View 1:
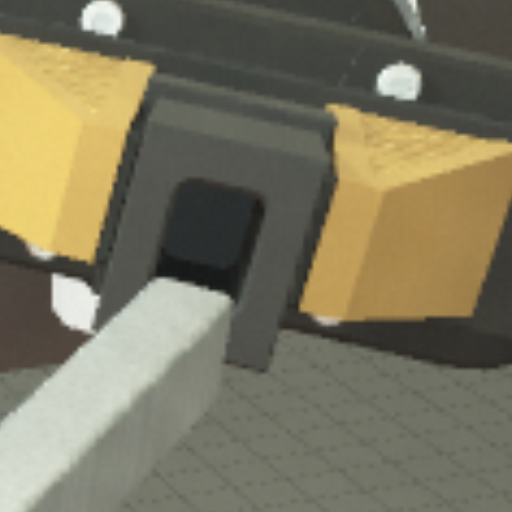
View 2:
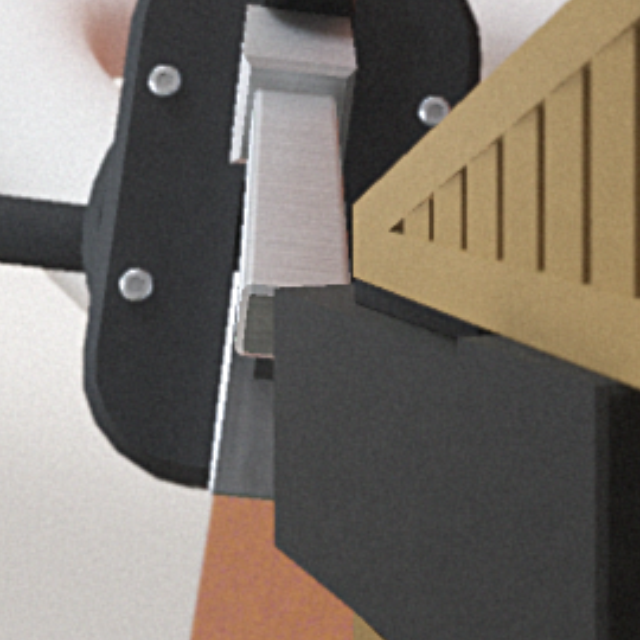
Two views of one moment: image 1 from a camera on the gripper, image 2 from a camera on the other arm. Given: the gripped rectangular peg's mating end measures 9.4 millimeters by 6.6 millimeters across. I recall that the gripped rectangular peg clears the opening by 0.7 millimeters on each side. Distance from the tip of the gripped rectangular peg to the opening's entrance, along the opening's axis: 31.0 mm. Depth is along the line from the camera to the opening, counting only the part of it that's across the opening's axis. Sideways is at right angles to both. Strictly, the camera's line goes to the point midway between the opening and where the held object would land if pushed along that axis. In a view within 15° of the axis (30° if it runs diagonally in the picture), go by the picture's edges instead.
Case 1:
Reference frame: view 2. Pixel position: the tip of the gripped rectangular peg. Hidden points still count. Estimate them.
x=293, y=327
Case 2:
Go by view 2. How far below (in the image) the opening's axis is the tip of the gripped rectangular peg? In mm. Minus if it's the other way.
-1.6
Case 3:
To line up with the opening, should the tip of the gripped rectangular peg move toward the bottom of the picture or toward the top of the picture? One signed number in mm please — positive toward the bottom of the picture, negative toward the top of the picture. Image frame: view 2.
+1.6
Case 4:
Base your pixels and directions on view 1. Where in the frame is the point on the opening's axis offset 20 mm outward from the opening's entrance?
x=205, y=282
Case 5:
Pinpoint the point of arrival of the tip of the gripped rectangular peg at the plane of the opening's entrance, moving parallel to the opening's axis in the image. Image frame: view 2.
x=448, y=394
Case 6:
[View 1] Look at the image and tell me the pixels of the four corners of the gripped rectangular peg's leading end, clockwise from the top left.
x=162, y=281, x=228, y=299, x=211, y=394, x=147, y=376
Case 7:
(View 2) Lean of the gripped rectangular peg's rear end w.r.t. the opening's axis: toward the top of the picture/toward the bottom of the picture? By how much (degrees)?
23° up
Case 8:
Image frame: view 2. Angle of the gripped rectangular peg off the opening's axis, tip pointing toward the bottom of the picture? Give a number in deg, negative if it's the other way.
+23
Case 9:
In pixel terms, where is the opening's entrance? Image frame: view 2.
x=409, y=404
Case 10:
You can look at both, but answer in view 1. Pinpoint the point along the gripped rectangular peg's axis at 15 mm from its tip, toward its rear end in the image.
x=105, y=420
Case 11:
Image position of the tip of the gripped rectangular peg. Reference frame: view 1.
x=187, y=338
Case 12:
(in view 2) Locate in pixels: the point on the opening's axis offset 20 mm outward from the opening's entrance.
x=306, y=355
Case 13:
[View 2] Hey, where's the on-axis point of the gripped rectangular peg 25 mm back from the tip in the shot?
x=293, y=216
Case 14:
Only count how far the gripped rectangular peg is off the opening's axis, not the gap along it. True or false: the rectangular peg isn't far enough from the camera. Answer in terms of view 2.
False
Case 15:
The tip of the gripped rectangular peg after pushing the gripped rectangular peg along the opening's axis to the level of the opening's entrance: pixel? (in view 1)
x=193, y=279
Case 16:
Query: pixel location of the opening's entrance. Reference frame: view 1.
x=207, y=249
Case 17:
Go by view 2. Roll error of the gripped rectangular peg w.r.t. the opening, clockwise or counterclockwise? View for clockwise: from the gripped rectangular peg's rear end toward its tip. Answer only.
Counterclockwise
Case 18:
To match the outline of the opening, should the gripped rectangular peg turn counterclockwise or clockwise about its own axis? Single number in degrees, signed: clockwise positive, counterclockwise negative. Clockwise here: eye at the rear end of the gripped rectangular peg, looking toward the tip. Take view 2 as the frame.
+4
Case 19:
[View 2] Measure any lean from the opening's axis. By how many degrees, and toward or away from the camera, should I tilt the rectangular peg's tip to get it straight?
10 degrees, away from the camera.
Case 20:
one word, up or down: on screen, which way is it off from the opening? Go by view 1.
down
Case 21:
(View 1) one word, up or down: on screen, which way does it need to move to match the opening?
up
